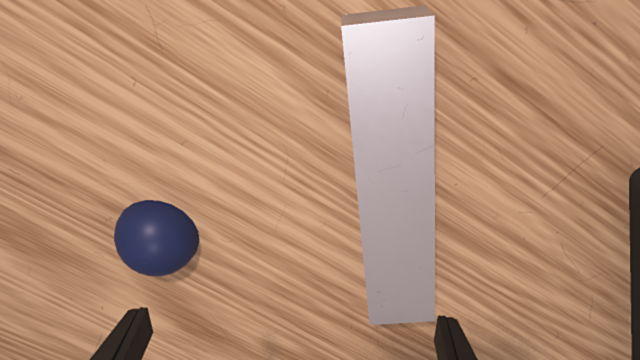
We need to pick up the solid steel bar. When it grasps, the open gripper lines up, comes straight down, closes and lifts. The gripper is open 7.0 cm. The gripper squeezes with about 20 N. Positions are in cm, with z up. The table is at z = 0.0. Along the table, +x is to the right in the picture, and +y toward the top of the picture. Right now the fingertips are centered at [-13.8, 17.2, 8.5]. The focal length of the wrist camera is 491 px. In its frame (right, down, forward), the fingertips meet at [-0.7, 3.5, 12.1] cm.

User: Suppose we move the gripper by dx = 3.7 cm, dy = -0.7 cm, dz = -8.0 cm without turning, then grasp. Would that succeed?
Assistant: Yes.
